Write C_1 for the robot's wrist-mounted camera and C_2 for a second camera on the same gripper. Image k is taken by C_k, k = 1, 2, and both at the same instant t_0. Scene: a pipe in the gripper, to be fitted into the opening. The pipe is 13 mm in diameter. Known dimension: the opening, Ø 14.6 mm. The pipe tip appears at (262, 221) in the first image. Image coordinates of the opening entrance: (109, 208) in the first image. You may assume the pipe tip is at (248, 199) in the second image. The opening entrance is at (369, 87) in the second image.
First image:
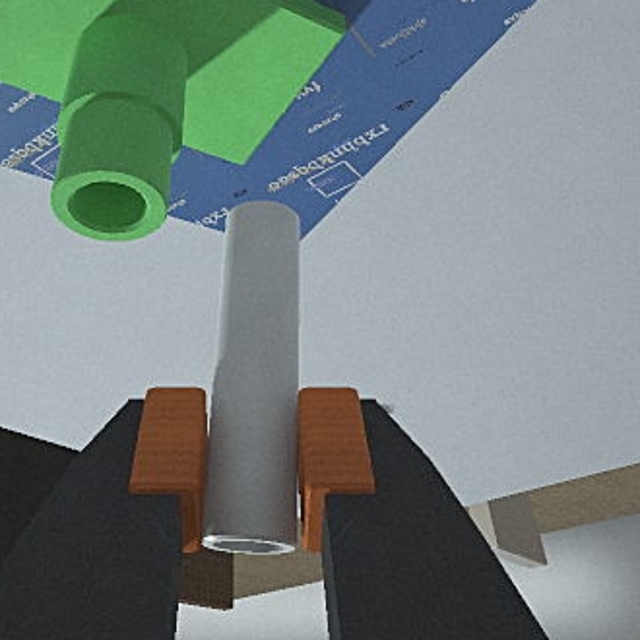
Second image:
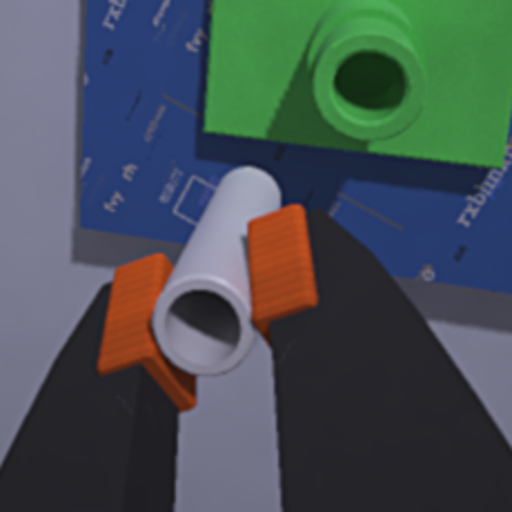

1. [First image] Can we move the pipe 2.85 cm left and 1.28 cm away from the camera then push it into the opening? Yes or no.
No. Swing the pipe's back end 3° right and 6° towards the camera, pivoting on its tip. Then make that move, and guide it straight in.
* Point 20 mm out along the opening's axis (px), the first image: (96, 296)
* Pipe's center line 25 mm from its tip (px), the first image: (256, 358)
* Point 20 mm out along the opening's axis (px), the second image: (373, 117)
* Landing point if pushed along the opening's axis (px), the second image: (255, 177)
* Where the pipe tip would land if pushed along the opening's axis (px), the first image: (260, 173)
